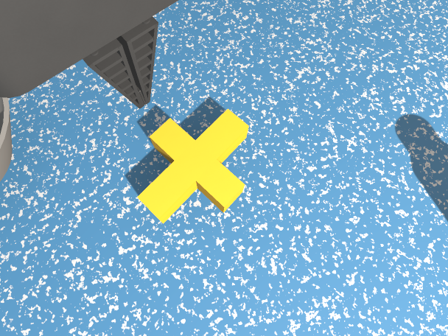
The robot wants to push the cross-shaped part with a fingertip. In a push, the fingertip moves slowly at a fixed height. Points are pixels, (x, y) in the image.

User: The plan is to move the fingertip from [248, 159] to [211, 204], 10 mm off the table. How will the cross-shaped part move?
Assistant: It slides, and turns clockwise by about 40° (seen from above).
